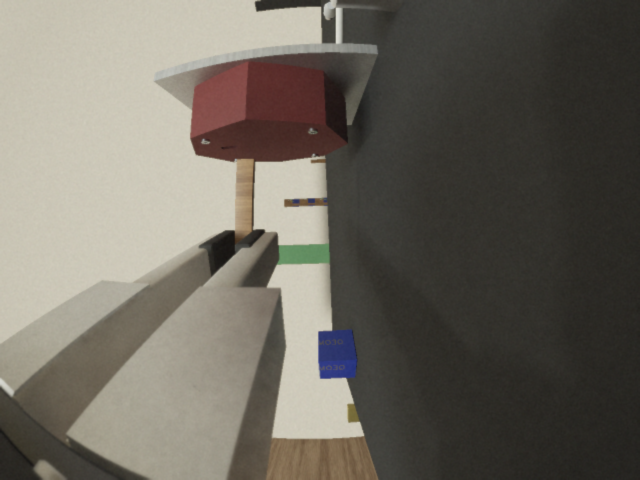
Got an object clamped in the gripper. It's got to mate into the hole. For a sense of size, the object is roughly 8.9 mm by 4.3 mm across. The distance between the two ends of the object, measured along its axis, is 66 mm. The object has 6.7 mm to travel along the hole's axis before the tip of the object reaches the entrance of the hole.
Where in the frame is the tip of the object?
(246, 159)
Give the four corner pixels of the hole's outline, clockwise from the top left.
(219, 147), (237, 145), (239, 147), (223, 149)
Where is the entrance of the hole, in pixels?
(229, 147)
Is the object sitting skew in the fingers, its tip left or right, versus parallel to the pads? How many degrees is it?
3.1° right
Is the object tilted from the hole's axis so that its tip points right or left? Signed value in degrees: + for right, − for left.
3.2
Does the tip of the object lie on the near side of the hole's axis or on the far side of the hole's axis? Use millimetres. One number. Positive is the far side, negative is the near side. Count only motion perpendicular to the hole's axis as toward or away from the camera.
0.4
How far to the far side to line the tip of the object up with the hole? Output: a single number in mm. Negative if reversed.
-0.4
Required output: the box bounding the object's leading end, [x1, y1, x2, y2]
[236, 158, 255, 160]
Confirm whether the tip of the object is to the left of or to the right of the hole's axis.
right
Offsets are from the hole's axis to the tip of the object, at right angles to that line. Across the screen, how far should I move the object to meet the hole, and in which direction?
8.5 mm to the left
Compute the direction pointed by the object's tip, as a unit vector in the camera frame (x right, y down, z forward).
[0.03, -0.99, -0.13]
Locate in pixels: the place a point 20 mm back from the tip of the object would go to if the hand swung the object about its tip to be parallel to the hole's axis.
(247, 199)
